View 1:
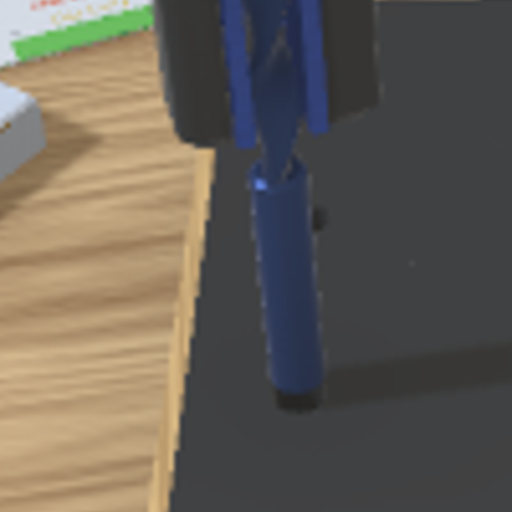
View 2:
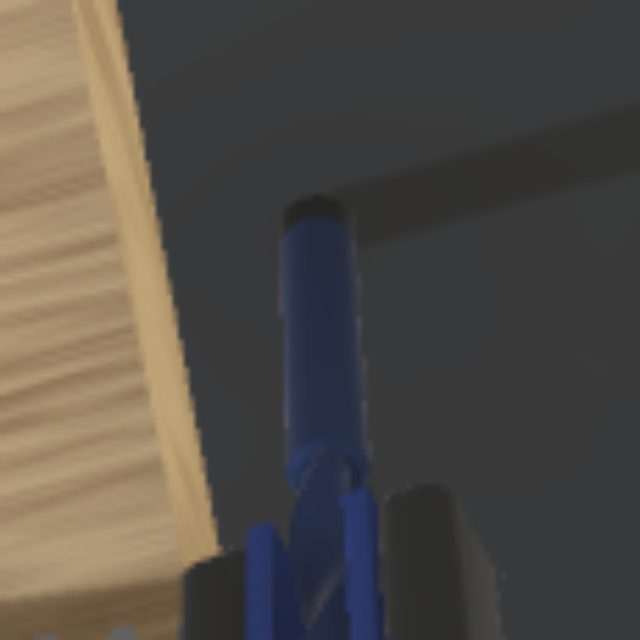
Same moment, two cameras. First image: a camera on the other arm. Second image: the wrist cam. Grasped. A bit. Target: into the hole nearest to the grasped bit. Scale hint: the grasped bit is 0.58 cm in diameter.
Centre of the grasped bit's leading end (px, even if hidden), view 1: [298, 377]
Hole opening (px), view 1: [299, 392]
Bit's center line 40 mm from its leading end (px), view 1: [267, 67]
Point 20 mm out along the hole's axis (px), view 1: [285, 248]
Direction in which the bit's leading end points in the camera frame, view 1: [0.10, 0.79, 0.61]
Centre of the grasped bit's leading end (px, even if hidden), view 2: [318, 244]
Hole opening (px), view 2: [317, 227]
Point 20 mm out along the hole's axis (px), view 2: [324, 385]
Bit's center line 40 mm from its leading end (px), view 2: [334, 597]
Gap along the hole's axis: 2.2 mm
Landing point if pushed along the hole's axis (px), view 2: [317, 227]
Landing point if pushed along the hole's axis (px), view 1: [299, 392]
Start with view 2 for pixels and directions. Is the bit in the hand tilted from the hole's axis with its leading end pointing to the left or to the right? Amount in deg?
0°
